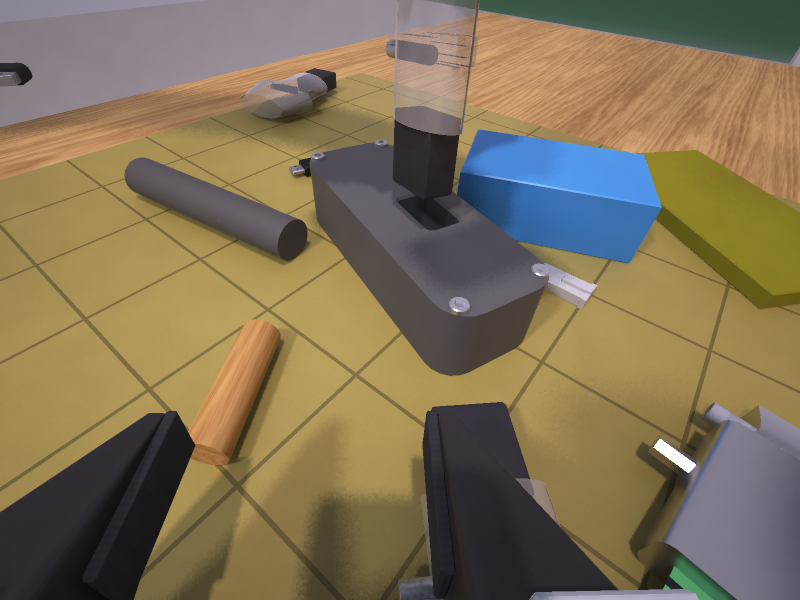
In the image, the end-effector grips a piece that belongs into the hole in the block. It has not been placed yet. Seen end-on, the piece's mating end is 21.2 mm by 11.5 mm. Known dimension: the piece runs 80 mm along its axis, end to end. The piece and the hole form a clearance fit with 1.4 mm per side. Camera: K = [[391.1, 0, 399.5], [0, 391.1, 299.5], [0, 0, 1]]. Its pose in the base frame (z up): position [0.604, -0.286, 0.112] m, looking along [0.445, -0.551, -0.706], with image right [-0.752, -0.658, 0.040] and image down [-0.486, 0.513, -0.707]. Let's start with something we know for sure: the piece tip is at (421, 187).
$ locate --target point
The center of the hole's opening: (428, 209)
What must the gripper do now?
Swing the piece's back end 9° toward the viewer, pivoting on its leading end. Move the piece 0.33 cm to the right and 0.72 cm away from the viewer. Then push it straight in.
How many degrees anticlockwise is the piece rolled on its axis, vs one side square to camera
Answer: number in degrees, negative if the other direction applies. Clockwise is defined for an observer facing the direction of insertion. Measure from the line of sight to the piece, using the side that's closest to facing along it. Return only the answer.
35
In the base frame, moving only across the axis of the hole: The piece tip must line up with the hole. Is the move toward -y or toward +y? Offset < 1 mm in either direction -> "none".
-y
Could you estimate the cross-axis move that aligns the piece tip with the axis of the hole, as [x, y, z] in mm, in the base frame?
[1.5, -7.7, 0.0]
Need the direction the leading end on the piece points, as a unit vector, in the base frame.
[-0.10, 0.12, -0.99]
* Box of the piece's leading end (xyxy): [393, 176, 450, 200]
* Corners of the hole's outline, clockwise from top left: (396, 199), (426, 190), (461, 219), (430, 230)
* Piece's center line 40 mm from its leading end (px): (431, 54)
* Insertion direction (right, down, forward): [-0.04, 0.71, 0.71]
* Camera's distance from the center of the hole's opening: 15.7 cm
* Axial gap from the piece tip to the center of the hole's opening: 1.28 cm
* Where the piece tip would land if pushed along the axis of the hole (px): (418, 218)
